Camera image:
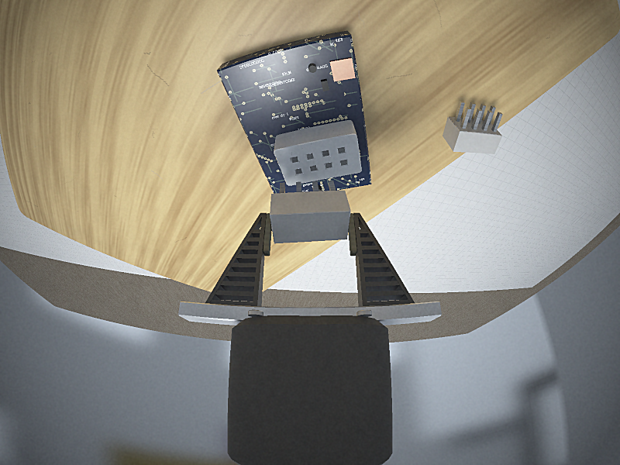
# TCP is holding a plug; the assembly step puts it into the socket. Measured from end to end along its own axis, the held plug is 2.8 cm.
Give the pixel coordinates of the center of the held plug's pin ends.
x=306, y=190
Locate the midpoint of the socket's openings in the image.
x=319, y=161
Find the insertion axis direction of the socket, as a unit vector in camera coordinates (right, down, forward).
[-0.03, -0.80, 0.60]
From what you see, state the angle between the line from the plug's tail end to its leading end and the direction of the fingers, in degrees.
16°
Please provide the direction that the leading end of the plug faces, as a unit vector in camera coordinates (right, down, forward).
[-0.07, -0.70, 0.71]
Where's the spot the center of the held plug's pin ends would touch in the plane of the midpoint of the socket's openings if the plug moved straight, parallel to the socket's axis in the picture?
x=306, y=176
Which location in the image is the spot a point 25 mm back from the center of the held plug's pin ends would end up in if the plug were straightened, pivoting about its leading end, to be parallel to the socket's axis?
x=308, y=229
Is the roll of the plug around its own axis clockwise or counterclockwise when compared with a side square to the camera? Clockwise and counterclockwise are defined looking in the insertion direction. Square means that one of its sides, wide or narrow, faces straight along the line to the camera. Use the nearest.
Clockwise
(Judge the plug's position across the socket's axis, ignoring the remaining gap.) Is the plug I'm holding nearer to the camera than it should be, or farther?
It's farther than it should be.
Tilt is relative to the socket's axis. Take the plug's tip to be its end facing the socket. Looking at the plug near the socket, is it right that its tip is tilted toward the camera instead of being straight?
No
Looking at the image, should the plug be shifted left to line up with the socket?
No
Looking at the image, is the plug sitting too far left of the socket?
Yes
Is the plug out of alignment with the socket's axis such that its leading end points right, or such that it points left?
Left
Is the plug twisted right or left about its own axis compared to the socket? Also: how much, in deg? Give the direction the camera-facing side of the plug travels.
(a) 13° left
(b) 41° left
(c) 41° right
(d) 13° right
d
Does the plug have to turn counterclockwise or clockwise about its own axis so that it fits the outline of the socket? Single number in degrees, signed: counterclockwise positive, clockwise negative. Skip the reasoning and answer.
13
